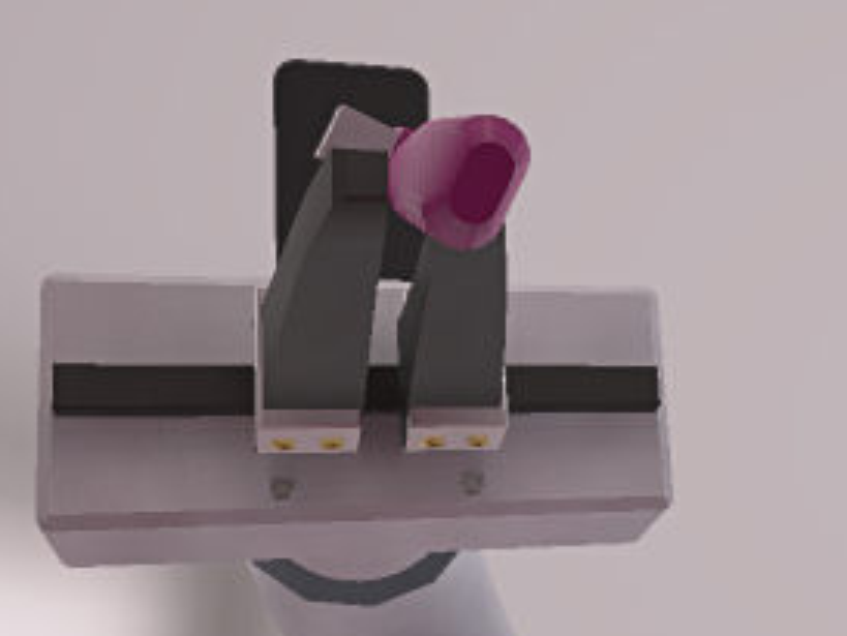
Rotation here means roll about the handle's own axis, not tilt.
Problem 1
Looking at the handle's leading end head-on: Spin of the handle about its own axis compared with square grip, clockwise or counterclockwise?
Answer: Clockwise
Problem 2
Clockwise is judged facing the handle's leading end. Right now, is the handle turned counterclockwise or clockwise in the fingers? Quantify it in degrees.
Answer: Clockwise, 24°
